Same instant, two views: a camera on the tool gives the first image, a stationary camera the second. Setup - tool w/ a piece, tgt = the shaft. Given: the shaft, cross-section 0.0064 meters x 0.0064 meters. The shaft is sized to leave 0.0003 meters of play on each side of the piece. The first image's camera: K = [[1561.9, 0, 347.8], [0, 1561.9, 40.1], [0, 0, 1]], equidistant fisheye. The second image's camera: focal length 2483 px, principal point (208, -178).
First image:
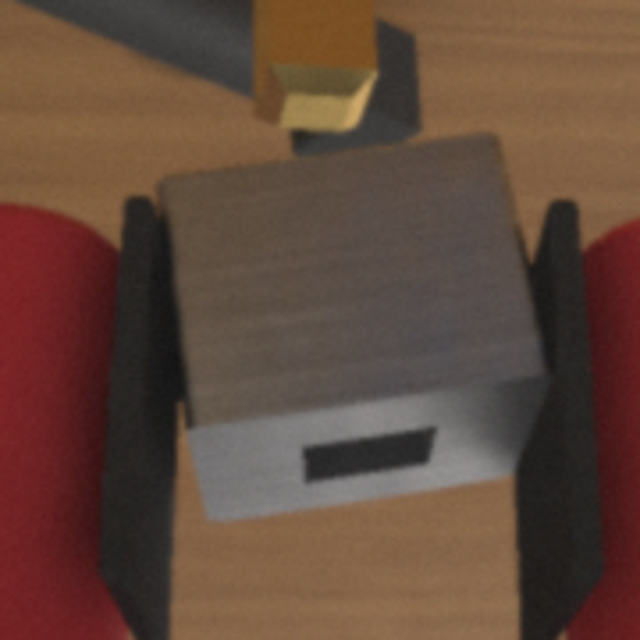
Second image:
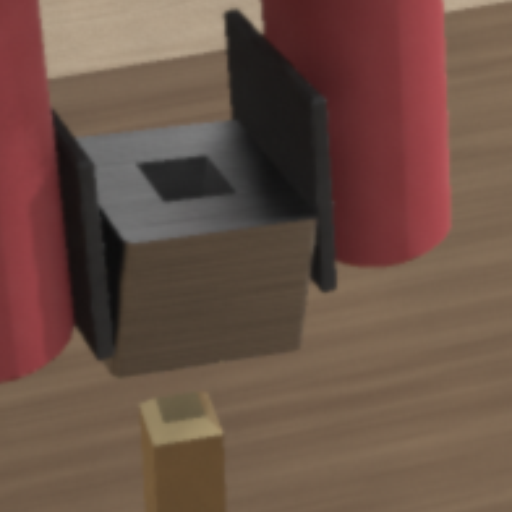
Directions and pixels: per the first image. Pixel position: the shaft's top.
(315, 112)

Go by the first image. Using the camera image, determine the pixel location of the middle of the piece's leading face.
(326, 226)

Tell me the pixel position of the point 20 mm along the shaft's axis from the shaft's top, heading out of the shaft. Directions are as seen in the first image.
(325, 429)

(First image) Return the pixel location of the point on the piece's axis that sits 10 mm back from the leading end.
(357, 392)

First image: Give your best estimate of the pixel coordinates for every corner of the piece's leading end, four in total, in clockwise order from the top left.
(152, 174), (500, 126), (469, 266), (179, 309)

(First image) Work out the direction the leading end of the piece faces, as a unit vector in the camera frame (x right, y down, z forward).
[-0.17, -0.84, 0.52]

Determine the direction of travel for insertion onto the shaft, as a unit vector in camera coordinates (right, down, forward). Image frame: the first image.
[-0.04, -0.83, 0.55]

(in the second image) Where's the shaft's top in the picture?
(180, 407)

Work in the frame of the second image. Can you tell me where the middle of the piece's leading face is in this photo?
(171, 310)

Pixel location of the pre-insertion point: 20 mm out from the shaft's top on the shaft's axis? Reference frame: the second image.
(171, 216)

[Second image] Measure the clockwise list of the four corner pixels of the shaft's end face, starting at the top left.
(155, 398), (196, 391), (206, 416), (163, 423)

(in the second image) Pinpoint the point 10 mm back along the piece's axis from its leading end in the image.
(181, 213)

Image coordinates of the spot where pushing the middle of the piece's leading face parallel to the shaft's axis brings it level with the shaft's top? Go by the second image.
(175, 392)

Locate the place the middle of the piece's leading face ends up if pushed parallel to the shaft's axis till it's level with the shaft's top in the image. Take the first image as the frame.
(322, 92)

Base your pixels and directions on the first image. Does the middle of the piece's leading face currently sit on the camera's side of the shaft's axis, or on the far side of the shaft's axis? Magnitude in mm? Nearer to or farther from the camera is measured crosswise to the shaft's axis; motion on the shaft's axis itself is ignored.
2.3 mm to the camera's side

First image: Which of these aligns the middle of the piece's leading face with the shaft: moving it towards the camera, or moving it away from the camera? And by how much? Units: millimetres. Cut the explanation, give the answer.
2.3 mm away

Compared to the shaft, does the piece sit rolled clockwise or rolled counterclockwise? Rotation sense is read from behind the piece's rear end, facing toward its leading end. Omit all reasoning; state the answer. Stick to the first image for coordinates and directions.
counterclockwise

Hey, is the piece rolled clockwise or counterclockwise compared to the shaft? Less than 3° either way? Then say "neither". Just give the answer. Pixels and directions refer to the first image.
counterclockwise

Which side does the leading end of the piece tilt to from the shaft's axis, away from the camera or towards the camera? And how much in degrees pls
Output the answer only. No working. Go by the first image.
1.8° towards

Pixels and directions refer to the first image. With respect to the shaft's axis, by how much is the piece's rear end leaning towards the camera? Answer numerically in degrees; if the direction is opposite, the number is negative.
-1.8

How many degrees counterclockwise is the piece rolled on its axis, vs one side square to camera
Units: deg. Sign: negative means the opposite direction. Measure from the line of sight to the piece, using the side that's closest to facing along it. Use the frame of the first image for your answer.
-4.8

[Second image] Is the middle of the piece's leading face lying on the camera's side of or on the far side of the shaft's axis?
far side

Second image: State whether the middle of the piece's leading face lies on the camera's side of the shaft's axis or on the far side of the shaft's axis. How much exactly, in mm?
2.3 mm to the far side

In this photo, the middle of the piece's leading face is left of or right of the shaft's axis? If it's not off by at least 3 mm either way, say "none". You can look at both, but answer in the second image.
none

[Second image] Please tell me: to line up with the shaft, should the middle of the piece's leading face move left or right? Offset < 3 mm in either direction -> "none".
none
